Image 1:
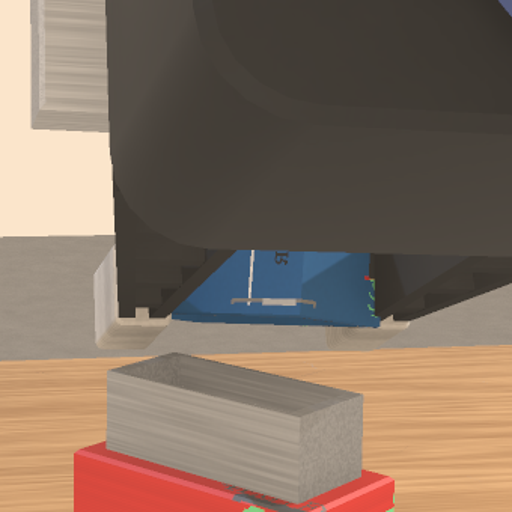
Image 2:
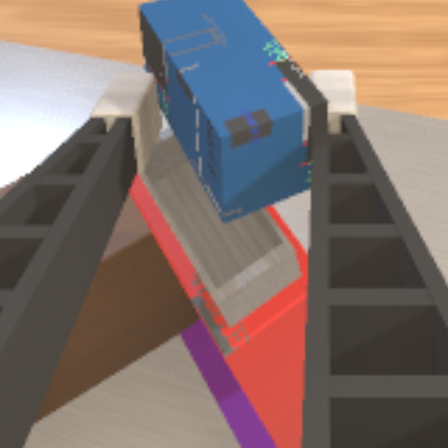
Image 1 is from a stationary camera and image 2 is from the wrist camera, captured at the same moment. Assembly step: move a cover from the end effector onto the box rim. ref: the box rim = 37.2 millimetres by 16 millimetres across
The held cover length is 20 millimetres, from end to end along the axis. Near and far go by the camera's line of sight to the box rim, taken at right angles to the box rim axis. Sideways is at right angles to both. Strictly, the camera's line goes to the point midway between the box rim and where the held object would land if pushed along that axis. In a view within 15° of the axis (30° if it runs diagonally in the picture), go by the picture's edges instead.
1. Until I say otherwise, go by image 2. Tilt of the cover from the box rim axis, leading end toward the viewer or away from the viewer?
Toward

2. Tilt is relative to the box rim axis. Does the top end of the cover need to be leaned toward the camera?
Yes

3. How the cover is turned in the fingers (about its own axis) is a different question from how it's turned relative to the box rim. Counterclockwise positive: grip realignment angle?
-30°

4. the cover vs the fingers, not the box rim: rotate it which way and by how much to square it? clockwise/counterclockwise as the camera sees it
clockwise, 30°

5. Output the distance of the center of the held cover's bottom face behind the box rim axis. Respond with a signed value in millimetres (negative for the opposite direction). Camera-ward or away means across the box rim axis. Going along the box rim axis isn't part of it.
7

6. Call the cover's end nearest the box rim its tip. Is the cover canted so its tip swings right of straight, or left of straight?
Left

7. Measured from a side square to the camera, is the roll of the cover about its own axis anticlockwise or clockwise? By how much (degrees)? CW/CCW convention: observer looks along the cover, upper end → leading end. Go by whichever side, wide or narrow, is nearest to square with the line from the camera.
23° anticlockwise

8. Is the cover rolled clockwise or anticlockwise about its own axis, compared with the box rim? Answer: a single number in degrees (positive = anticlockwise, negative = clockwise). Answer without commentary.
-6

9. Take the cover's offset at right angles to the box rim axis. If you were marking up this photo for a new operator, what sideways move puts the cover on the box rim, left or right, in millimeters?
Left, 8 mm

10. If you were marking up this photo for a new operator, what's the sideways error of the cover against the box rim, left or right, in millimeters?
Right, 8 mm

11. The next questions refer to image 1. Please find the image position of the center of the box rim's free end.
(232, 382)

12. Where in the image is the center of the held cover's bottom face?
(243, 320)

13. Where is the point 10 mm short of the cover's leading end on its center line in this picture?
(248, 257)

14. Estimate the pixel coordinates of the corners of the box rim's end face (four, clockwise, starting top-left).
(107, 370), (174, 351), (363, 394), (299, 417)

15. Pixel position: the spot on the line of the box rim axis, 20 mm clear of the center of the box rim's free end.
(234, 251)

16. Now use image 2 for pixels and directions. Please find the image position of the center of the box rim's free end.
(205, 197)

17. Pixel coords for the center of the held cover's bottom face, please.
(227, 131)

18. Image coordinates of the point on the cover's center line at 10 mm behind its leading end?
(226, 91)

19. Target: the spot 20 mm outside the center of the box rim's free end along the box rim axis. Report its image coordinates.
(182, 142)

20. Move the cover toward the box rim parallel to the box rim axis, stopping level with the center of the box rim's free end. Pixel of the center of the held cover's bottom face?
(233, 150)

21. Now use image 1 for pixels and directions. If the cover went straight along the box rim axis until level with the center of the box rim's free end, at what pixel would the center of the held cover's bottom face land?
(243, 364)
